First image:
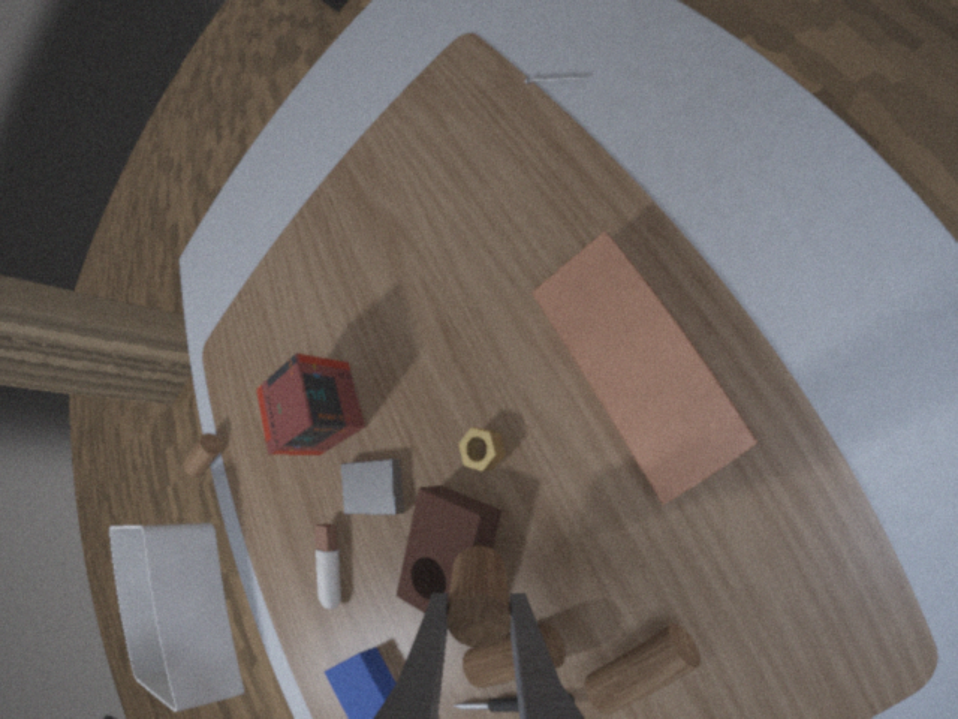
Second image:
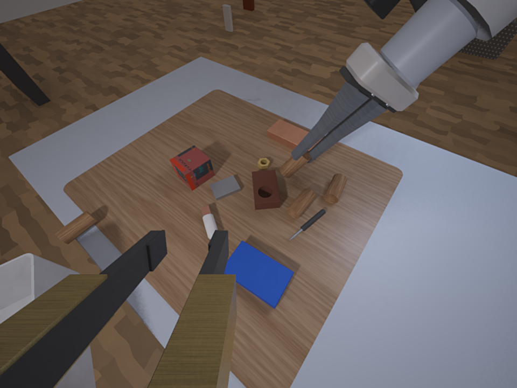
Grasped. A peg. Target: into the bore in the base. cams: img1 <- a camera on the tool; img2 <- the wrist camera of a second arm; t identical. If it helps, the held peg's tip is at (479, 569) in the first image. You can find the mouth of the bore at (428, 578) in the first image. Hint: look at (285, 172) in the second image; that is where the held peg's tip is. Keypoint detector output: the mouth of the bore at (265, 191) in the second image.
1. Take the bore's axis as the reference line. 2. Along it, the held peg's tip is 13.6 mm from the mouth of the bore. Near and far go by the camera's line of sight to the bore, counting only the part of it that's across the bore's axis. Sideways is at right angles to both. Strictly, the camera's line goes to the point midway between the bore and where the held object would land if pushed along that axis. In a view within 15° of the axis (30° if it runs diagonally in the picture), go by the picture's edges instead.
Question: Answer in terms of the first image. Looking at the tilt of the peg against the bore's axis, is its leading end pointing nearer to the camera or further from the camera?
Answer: further
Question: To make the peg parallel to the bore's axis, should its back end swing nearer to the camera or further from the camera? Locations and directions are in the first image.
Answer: further
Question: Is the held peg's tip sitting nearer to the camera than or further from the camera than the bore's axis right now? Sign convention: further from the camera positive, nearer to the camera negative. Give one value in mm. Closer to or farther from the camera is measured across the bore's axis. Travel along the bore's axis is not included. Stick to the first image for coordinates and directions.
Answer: -42.7
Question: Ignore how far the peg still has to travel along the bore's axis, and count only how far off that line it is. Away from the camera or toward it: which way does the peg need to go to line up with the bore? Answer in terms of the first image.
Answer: away
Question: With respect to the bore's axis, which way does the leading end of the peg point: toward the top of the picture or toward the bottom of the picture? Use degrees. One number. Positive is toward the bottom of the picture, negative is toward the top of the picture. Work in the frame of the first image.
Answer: -22
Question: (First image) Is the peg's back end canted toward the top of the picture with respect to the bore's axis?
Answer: no
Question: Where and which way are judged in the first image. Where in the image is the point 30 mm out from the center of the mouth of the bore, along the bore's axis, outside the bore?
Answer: (387, 591)
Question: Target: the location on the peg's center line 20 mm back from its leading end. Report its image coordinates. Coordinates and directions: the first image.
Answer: (479, 589)
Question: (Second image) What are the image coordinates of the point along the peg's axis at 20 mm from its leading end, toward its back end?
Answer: (293, 164)
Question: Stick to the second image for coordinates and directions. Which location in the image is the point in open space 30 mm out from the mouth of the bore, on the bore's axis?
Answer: (265, 179)
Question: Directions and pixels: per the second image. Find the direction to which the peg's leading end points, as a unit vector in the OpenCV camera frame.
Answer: [-0.54, 0.52, 0.66]
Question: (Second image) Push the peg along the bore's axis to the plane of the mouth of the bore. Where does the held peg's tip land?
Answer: (284, 177)
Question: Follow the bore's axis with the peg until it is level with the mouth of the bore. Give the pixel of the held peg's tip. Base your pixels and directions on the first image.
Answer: (495, 563)
